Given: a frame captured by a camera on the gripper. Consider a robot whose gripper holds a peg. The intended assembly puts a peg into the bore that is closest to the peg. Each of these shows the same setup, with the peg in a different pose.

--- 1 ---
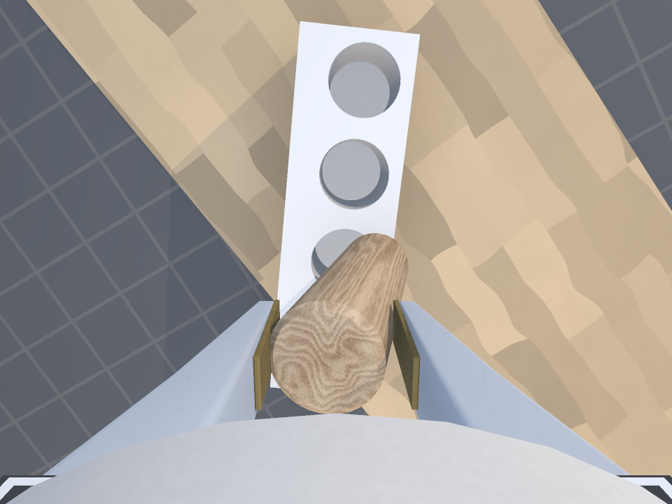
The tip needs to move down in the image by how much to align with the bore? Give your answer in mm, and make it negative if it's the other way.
0.3
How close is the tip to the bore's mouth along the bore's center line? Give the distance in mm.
Hard to tell when looking along the axis: roughly 0 to 24 mm. A side view would settle it.

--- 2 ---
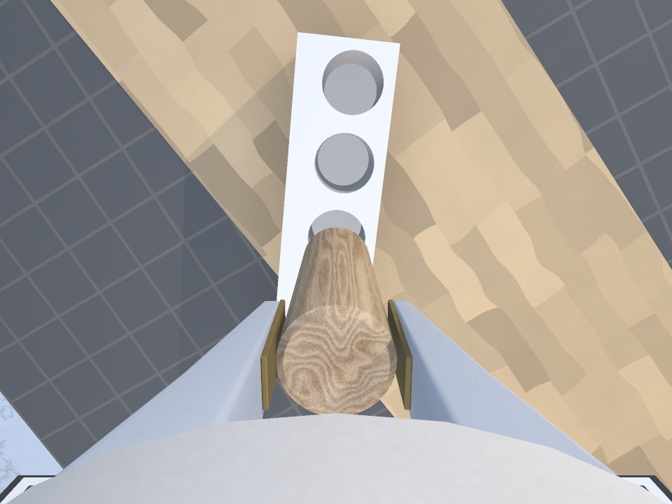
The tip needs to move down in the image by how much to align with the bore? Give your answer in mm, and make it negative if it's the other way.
0.0
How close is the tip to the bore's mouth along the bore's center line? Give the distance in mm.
Hard to tell when looking along the axis: roughly 38 to 68 mm. A side view would settle it.

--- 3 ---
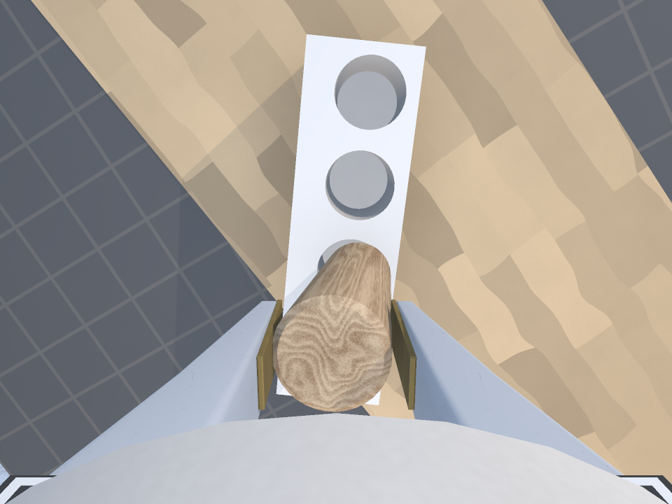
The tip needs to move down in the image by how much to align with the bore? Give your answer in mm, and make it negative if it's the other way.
0.9
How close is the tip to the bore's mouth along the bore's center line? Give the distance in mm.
Hard to tell when looking along the axis: roughly 0 to 24 mm. A side view would settle it.

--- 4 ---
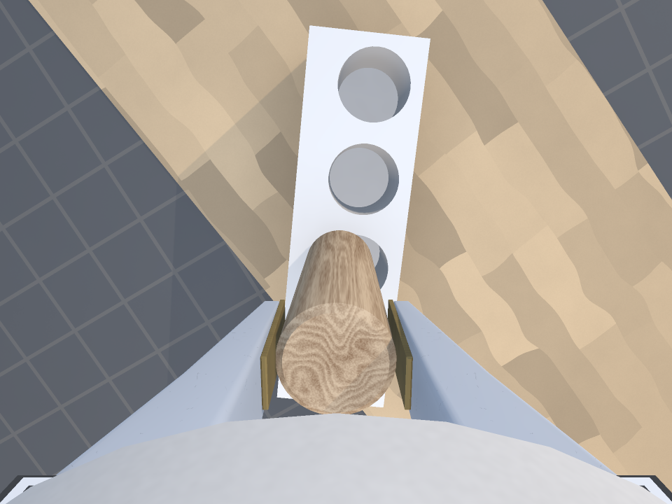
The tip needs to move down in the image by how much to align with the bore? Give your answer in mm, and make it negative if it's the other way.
3.6
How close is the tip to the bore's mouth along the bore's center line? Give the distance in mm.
Hard to tell when looking along the axis: roughly 0 to 17 mm. A side view would settle it.
